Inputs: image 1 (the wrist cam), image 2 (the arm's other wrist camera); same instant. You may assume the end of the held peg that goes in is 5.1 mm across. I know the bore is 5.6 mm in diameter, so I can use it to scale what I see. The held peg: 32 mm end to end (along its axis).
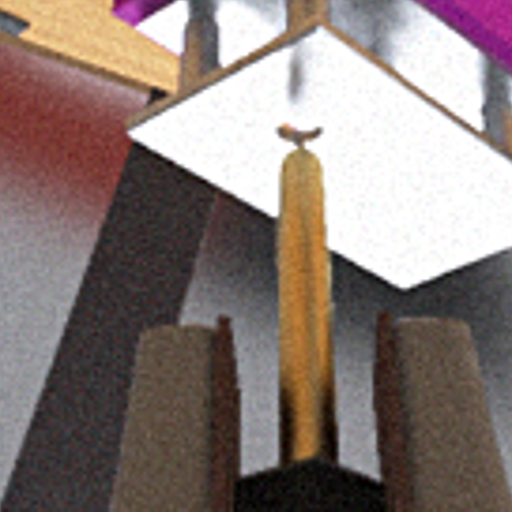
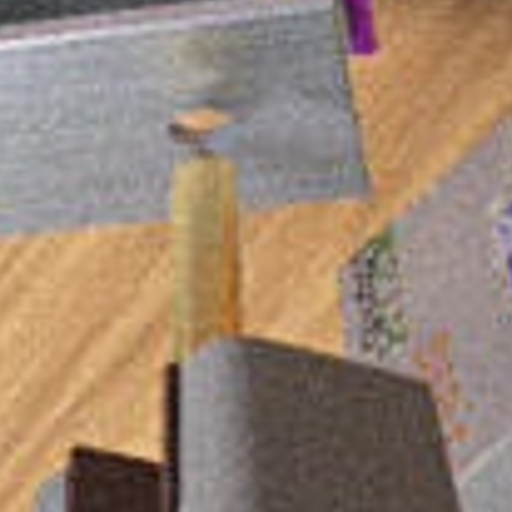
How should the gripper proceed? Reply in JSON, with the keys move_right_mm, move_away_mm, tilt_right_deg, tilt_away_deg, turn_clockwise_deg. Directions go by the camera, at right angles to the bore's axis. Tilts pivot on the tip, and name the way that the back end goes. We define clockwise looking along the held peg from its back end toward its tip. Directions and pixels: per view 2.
{"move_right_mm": 0.0, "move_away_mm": -0.1, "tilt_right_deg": 0, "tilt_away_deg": 1, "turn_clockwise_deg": 0}
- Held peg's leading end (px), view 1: (301, 149)
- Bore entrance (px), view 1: (299, 131)
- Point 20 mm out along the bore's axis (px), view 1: (308, 354)
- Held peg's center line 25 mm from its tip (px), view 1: (308, 457)
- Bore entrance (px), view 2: (203, 129)
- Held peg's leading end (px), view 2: (204, 155)
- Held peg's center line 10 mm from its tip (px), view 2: (206, 292)
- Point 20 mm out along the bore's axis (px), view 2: (211, 425)
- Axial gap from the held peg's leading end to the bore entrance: 2.0 mm
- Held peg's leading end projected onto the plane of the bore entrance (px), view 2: (203, 130)
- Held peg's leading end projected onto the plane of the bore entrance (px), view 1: (300, 130)
